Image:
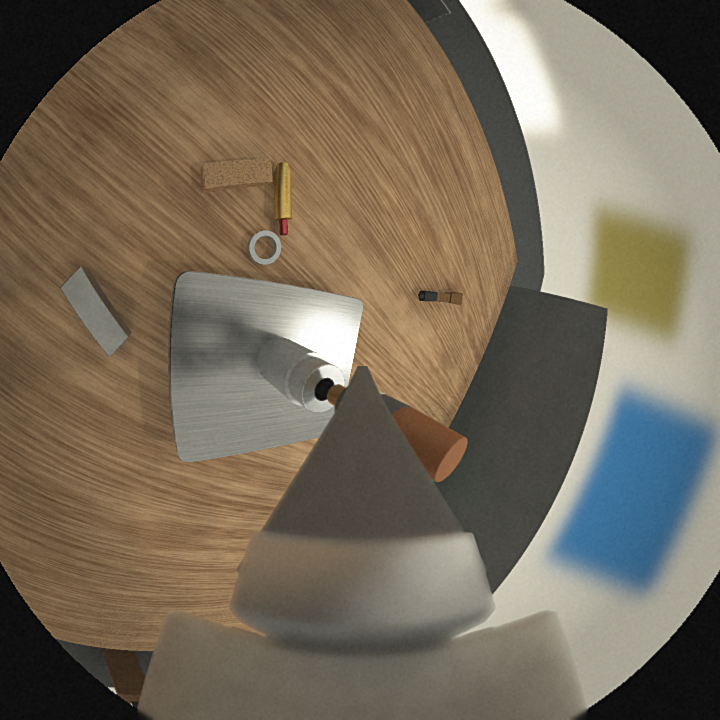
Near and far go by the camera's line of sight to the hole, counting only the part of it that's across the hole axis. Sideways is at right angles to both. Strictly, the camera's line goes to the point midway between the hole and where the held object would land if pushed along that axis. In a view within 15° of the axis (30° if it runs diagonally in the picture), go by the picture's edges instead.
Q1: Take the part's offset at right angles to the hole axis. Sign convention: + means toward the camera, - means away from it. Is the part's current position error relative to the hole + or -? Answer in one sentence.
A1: The error is -.
